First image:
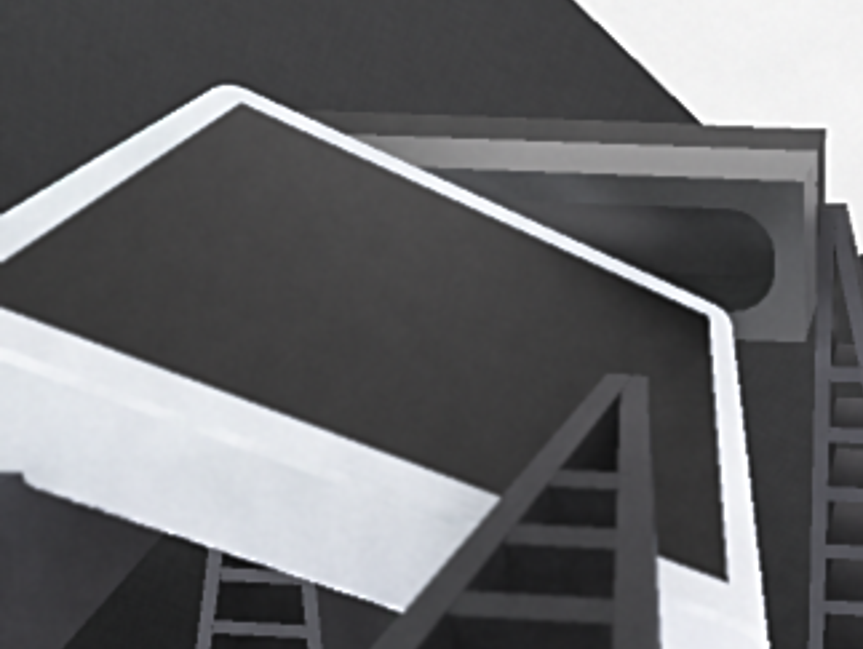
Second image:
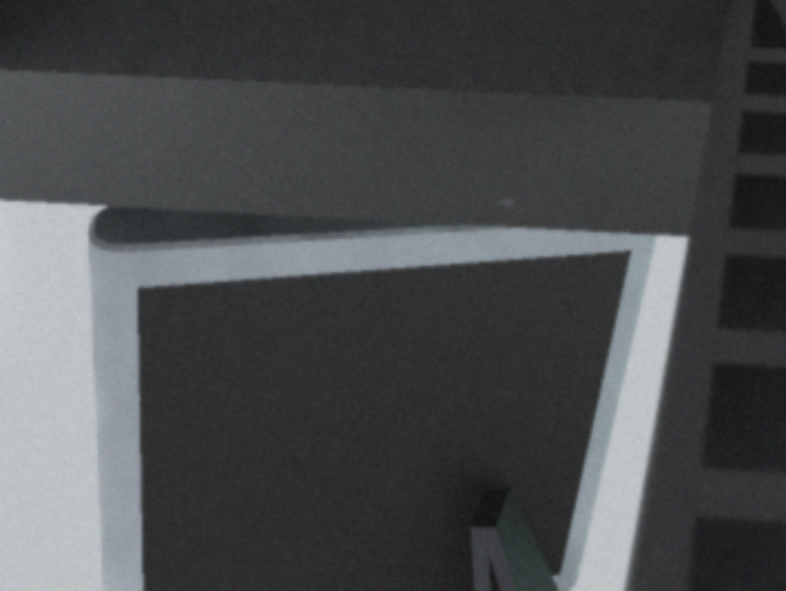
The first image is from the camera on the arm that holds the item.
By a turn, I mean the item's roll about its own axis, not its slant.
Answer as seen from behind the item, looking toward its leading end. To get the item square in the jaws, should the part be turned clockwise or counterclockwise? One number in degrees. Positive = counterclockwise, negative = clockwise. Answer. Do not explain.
28

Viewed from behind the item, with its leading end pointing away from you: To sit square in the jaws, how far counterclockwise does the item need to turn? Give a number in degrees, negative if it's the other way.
28
